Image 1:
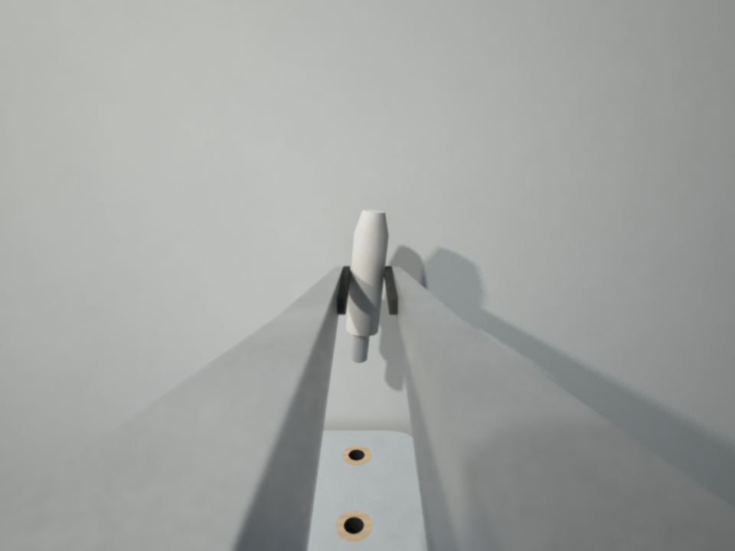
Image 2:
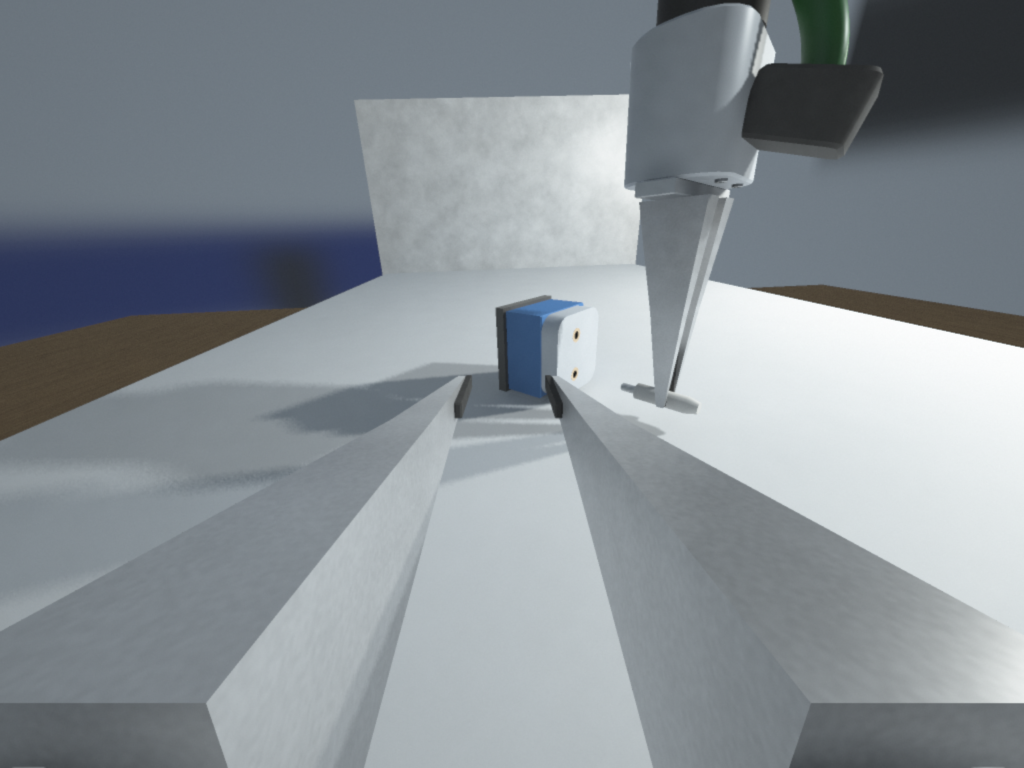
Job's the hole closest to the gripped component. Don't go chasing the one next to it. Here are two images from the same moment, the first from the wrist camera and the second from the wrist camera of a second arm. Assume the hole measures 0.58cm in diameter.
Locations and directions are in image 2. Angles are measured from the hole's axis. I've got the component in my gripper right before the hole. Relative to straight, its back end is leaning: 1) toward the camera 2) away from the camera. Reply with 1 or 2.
1

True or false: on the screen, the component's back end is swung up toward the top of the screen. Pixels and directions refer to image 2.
False

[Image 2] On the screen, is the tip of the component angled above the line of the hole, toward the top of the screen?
Yes

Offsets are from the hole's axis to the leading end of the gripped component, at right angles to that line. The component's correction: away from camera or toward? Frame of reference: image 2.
Away from the camera.
